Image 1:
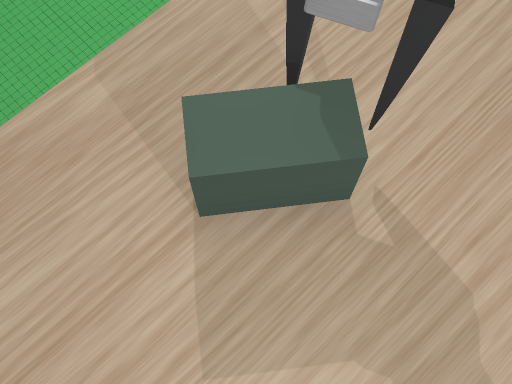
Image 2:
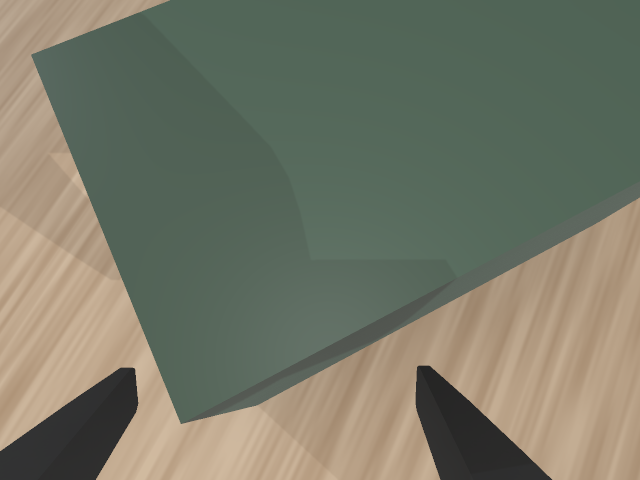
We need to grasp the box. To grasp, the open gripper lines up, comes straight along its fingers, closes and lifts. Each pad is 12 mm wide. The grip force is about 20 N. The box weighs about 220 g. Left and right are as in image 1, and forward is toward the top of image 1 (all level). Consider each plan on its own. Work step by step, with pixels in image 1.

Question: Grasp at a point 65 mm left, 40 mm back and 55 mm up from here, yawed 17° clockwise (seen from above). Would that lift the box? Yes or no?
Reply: Open fingertips: [221, 102] and [295, 152]
Their height above the table: 92 mm
Way in: a finger hits the box at [226, 95].
Answer: No

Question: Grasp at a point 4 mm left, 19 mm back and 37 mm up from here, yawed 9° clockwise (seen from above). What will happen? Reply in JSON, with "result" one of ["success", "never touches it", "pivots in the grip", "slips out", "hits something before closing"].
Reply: Open fingertips: [292, 95] and [371, 132]
Their height above the table: 74 mm
Way in: a finger hits the box at [291, 93].
Answer: {"result": "hits something before closing"}
